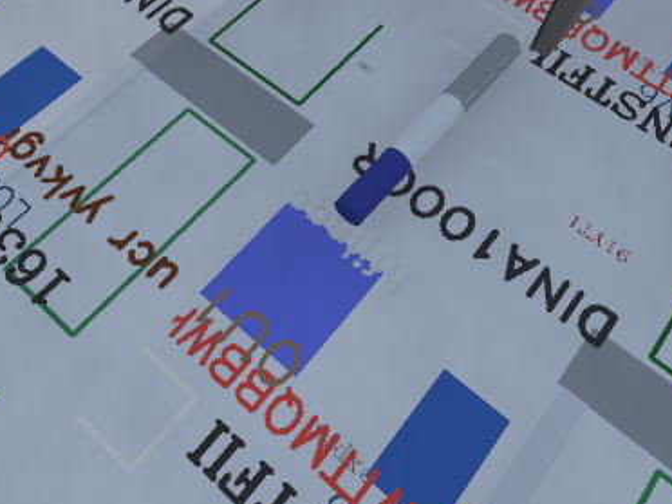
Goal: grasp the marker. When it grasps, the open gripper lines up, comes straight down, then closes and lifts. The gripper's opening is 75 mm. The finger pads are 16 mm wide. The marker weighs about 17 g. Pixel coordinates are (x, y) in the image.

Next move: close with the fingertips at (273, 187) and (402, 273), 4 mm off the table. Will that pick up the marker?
No
